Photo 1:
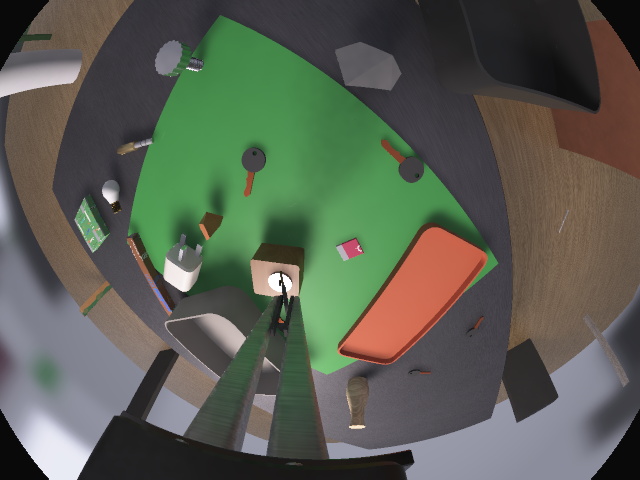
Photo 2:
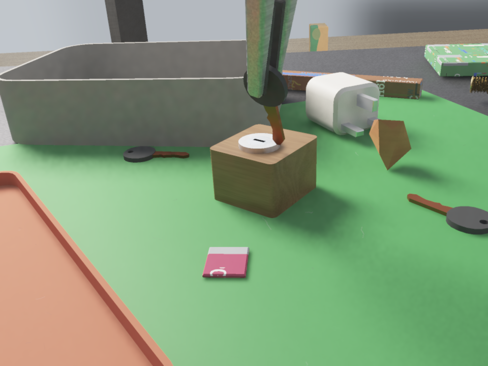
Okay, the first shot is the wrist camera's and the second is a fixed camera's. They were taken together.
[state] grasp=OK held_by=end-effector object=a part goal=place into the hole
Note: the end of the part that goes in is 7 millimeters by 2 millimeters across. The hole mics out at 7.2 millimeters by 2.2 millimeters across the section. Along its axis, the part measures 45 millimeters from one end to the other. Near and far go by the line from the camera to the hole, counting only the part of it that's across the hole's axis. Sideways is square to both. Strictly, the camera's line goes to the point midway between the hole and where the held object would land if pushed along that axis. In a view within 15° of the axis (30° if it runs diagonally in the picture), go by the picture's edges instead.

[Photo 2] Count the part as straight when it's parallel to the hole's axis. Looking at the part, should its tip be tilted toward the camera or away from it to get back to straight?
toward

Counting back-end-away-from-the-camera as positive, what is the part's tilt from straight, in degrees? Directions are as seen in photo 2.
-17 degrees

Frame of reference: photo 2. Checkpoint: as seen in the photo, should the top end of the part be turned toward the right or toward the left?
right

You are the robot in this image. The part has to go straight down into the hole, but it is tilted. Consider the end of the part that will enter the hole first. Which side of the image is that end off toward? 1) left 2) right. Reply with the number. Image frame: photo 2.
2

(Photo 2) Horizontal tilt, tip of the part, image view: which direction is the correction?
Left

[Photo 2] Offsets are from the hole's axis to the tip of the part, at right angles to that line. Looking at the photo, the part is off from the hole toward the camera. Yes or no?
Yes

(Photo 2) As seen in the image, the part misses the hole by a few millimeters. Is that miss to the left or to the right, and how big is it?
To the right, 10.1 mm

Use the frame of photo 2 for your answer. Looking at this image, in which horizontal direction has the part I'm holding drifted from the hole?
To the right.
